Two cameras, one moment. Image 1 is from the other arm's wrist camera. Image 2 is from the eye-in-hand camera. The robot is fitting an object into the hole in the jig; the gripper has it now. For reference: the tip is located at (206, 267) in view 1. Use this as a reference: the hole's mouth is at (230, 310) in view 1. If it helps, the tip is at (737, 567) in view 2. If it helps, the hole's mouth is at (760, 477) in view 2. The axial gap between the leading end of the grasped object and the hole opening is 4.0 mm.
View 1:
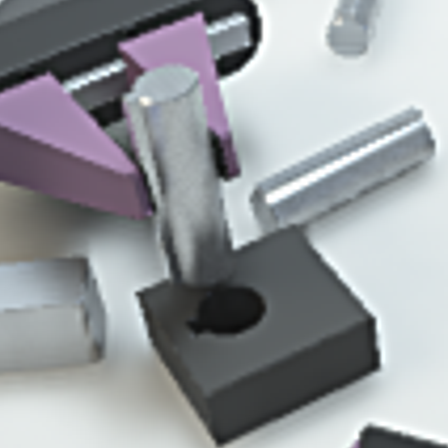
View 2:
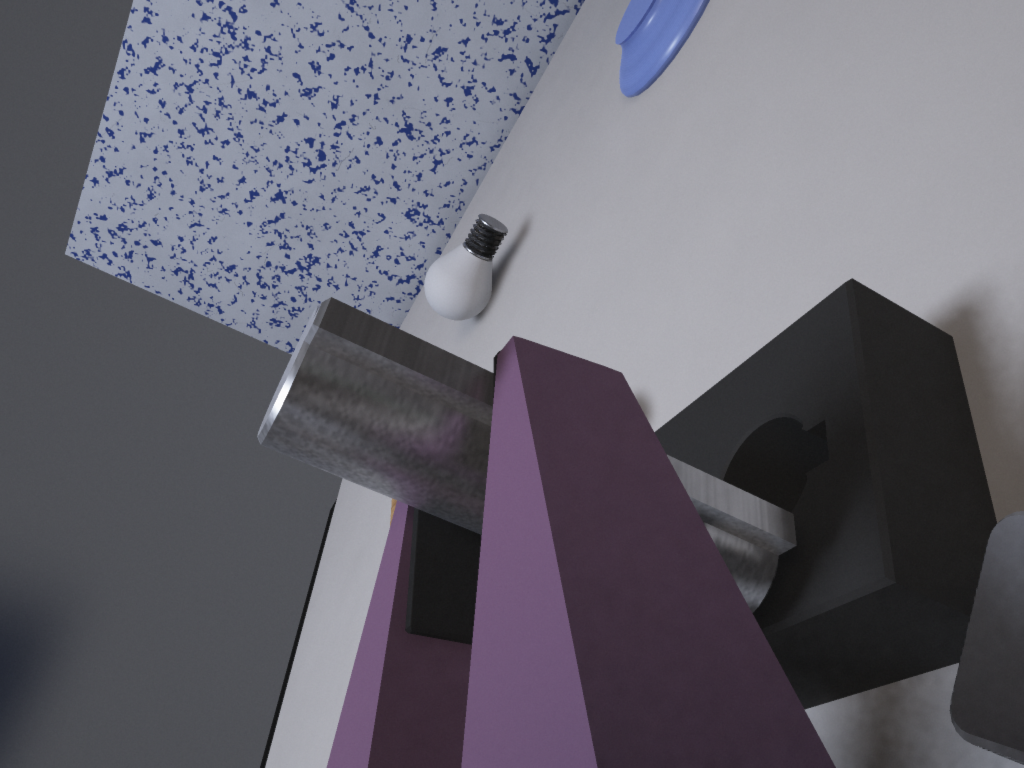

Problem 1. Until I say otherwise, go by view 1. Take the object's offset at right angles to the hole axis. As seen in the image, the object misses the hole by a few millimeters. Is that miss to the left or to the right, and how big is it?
To the left, 3.9 mm

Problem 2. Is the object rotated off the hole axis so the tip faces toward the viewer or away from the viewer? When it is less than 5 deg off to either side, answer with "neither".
neither

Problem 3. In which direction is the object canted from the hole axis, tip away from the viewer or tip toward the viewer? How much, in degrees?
0 deg

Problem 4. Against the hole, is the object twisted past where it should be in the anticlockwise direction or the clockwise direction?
anticlockwise

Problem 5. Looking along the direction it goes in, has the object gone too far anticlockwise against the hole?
Yes

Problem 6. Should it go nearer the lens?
Yes

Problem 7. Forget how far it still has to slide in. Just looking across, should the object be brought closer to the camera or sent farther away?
closer

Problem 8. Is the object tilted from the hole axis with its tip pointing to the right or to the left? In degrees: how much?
0 deg
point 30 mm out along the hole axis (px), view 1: (212, 224)
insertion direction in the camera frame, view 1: [0.02, 0.71, 0.70]
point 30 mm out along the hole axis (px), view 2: (578, 390)
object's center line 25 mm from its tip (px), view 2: (570, 494)
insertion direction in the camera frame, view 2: [0.87, 0.41, 0.27]
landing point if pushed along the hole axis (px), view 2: (762, 577)
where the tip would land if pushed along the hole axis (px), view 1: (208, 277)
